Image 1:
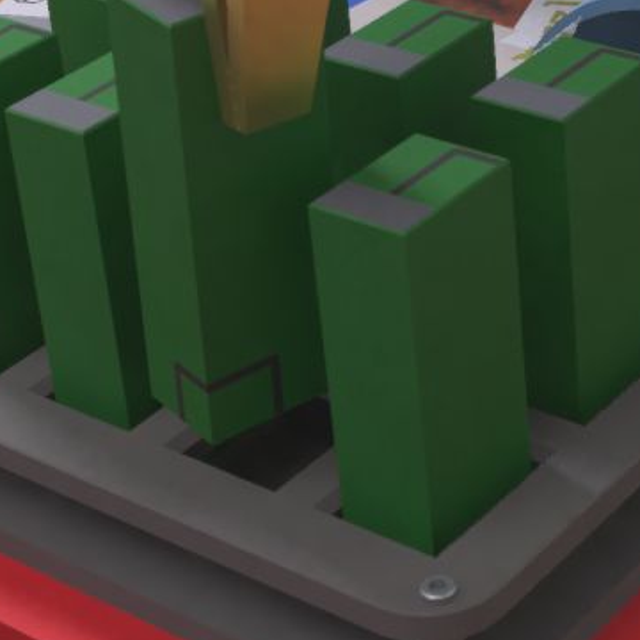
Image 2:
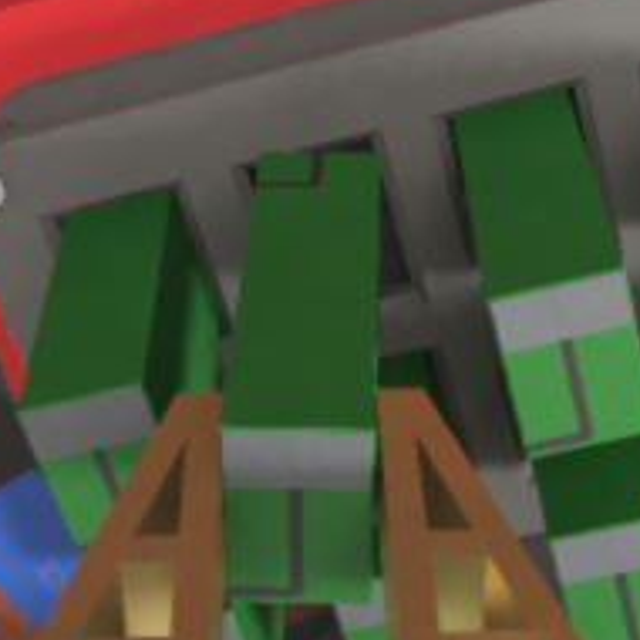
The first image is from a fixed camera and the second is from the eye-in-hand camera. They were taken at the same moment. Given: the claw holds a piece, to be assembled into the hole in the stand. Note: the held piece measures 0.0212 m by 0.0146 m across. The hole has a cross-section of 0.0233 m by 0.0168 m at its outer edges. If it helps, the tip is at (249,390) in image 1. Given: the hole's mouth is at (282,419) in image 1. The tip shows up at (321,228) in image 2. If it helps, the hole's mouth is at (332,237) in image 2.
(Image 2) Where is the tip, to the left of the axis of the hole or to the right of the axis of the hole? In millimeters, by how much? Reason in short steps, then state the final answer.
Tip at (321,228), hole at (332,237)
Gap along the axis ≈ 7.8 mm
Pushed straight in, it lands at (320,200)
Its miss has a component of 10.8 px left
Scale that way ≈ 7.68 px/mm
Offset = 10.8 / 7.68 = 1.4 mm
So: Left, 1.4 mm
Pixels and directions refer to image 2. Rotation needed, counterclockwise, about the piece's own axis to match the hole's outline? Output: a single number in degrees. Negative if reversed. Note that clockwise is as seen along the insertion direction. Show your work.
Across its tip, its midline runs from (262,227) to (379,228)
Matched to the hole, that would run from (265,240) to (377,215)
So it's rolled about 15° clockwise
So: +15
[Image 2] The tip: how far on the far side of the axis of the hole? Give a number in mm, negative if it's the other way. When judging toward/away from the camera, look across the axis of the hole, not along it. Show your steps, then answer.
Image 2: tip at (321,228), hole at (332,237)
Image 1: tip at (249,390), hole at (282,419)
Let g be the gap along the axis, d the offset away from image 2's camera, and s the offset to the right in image 2
s ≈ -1.4 mm
In image 2 it looks -1.2 mm out along the axis: 0.46 g + 0.89 d + 0.01 s = -1.2
In image 1 it looks 4.2 mm out along the axis: 0.83 g + 0.29 d + 0.47 s = 4.2
Solving: g = 7.7 mm, d = -5.3 mm
So: -5.3
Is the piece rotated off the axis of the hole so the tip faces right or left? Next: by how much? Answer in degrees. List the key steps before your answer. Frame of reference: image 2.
Tip at (321,228)
50 mm back along its center line: (302,461)
If it were straight, that would be at (324,456)
The difference has a component of 22.5 px left
At about 9.91 px/mm, that's 22.5 / 9.91 = 2.3 mm
Its back end leans asin(2.3 / 50) = 3° that way, so its tip points right
So: Right, 3 degrees
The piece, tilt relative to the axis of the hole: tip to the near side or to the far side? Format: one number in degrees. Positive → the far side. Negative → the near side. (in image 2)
-1
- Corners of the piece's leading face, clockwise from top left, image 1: (152,397), (283,337), (346,384), (213,447)
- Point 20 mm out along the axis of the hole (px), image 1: (267,292)
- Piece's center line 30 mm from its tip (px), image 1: (231,194)
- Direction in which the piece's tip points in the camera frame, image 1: [0.04, 0.88, 0.47]
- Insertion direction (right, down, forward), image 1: [0.07, 0.89, 0.45]
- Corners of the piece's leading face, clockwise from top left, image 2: (260,150), (380,151), (378,301), (265,300)
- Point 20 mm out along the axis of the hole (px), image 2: (334,314)
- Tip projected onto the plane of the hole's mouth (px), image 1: (255,439)
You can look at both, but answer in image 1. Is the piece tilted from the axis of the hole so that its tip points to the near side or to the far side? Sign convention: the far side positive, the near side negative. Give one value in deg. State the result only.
+2
